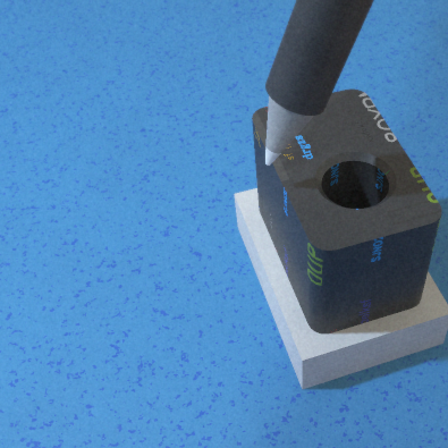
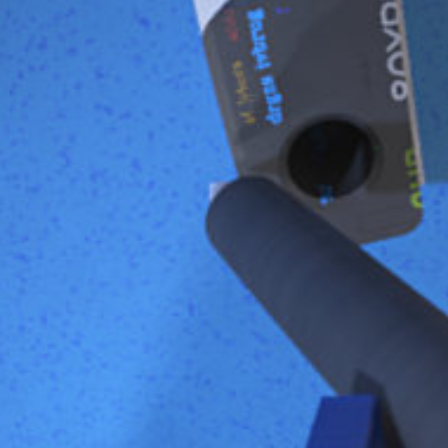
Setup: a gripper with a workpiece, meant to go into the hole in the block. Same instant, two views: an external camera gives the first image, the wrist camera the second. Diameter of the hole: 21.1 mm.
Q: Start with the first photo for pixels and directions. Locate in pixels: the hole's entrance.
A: (355, 179)
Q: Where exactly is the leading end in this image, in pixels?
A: (267, 163)
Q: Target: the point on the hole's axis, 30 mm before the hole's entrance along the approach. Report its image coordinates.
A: (362, 99)
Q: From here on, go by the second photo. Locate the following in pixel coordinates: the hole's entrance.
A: (331, 162)
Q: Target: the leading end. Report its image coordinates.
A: (214, 186)
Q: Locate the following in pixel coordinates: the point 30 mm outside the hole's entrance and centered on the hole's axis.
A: (339, 214)
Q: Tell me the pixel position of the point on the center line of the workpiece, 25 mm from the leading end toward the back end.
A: (249, 219)
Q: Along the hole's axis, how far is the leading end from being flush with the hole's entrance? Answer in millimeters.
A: 9.6 mm
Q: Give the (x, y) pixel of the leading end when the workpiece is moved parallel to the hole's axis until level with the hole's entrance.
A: (218, 171)
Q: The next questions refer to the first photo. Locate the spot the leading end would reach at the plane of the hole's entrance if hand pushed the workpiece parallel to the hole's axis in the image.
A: (269, 186)
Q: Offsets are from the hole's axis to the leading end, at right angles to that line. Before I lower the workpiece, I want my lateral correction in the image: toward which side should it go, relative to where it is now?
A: The right.
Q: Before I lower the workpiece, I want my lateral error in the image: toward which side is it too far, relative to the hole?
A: The left.
